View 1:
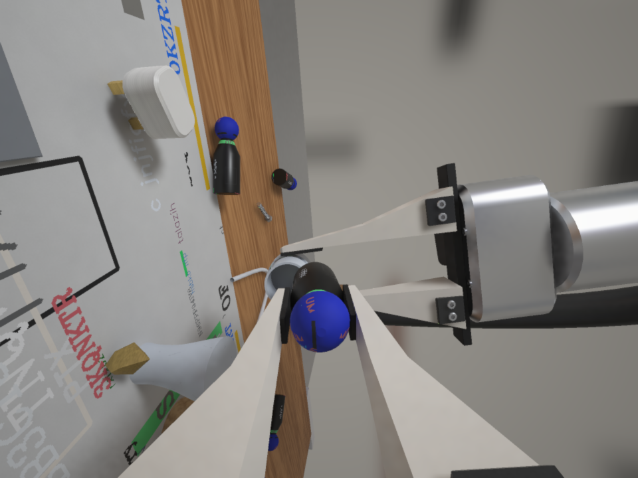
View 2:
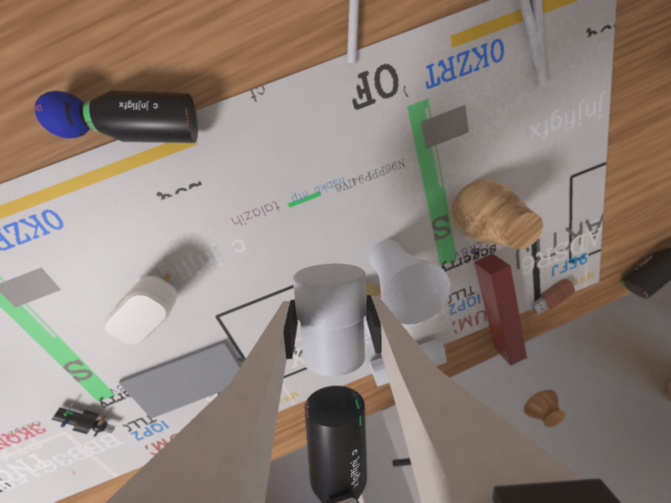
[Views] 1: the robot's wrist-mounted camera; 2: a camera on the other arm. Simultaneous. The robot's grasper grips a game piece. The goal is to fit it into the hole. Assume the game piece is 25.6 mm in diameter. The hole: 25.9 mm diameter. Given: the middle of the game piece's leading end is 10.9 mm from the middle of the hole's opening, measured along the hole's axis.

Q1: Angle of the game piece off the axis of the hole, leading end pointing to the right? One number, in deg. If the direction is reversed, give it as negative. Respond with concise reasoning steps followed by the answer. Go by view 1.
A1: Leading end at (314, 283)
50 mm back along its center line: (318, 310)
If it were straight, that would be at (315, 311)
The difference has a component of 3.0 px to the right
At about 2.35 px/mm, that's 3.0 / 2.35 = 1.3 mm
Its back end leans asin(1.3 / 50) = 1° that way, so its leading end points to the left
So: -1

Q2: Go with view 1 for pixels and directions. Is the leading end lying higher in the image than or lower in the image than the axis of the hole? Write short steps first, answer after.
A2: Leading end at (314, 283), hole at (287, 284)
Gap along the axis ≈ 10.9 mm
Pushed straight in, it lands at (314, 279)
Its miss has a component of 5.5 px toward the top of the picture
Scale that way ≈ 1.57 px/mm
Offset = 5.5 / 1.57 = 3.5 mm
So: higher

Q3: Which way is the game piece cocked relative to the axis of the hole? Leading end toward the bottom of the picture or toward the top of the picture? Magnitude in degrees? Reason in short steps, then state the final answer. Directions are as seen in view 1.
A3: Leading end at (314, 283)
50 mm back along its center line: (318, 310)
If it were straight, that would be at (315, 311)
The difference has a component of 1.1 px toward the top of the picture
At about 2.28 px/mm, that's 1.1 / 2.28 = 0.5 mm
Its back end leans asin(0.5 / 50) = 1° that way, so its leading end points toward the bottom of the picture
So: 1° down

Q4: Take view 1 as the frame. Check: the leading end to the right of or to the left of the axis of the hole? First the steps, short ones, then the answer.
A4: Leading end at (314, 283), hole at (287, 284)
Gap along the axis ≈ 10.9 mm
Pushed straight in, it lands at (314, 279)
Its miss has a component of 27.4 px to the right
Scale that way ≈ 1.6 px/mm
Offset = 27.4 / 1.6 = 17.1 mm
So: right

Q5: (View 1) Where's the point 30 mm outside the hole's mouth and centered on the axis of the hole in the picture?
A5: (282, 298)

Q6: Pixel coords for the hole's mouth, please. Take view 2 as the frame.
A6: (334, 357)

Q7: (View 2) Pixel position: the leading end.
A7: (334, 403)

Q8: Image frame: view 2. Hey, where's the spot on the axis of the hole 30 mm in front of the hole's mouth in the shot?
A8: (337, 412)

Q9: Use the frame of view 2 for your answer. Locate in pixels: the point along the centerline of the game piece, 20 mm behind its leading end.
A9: (336, 443)

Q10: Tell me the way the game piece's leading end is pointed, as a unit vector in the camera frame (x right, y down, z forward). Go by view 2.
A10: [-0.05, -0.98, -0.21]

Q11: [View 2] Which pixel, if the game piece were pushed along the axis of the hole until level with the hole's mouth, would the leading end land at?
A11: (333, 380)

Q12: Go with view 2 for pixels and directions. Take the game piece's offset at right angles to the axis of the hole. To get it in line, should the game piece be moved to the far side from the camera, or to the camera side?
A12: To the far side from the camera, 17.4 mm.
